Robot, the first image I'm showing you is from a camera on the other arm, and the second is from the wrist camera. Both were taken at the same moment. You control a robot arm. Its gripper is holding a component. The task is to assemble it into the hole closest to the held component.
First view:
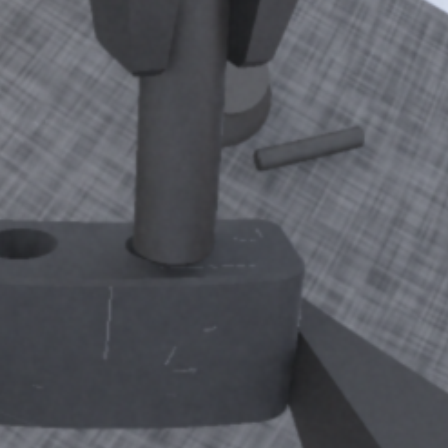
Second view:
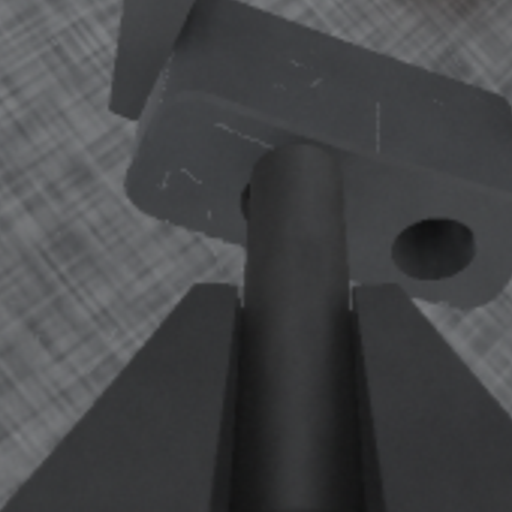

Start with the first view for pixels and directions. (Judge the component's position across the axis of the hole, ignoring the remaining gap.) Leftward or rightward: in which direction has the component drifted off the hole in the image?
Rightward
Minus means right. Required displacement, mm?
2 mm
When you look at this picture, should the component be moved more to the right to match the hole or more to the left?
left
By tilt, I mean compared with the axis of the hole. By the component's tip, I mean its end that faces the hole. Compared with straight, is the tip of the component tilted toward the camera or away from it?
The tip is tilted 3° away from the camera.
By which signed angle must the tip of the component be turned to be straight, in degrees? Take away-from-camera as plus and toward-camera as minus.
-3°
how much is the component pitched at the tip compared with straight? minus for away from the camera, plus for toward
-3°
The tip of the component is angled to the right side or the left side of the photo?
It is angled to the left side.
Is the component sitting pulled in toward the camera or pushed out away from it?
Pulled in toward the camera, 8 mm.
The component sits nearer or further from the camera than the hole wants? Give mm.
Nearer, 8 mm.
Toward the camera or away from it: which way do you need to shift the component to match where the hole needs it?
Away
